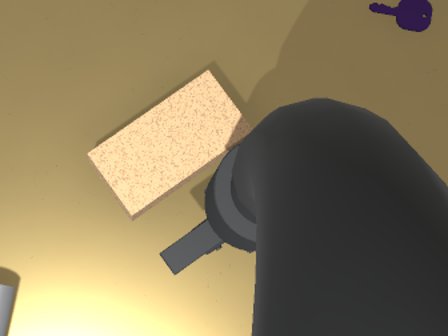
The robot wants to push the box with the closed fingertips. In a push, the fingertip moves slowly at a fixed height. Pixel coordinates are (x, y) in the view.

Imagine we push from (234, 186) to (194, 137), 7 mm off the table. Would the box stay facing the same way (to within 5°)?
No
